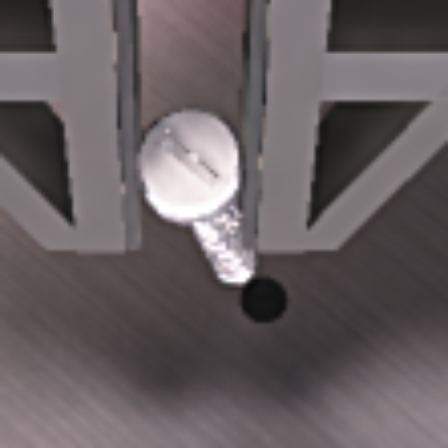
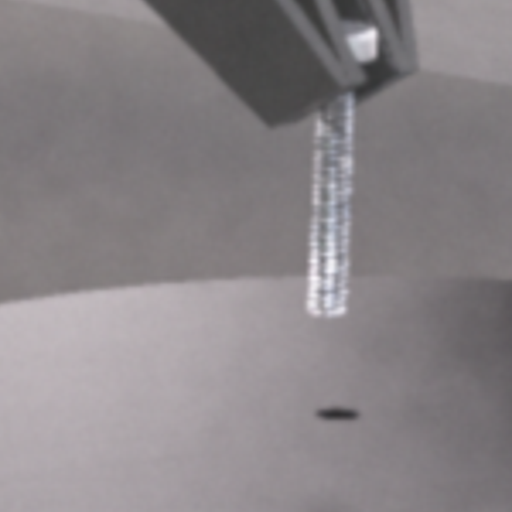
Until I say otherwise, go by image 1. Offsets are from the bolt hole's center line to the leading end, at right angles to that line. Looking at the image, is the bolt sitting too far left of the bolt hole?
Yes
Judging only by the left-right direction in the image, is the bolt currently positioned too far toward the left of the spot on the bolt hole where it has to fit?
Yes
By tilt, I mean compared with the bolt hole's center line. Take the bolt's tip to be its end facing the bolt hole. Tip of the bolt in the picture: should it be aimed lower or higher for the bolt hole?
lower
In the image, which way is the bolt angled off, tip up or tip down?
Tip up
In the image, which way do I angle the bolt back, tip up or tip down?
Tip down
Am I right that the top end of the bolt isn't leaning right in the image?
Yes
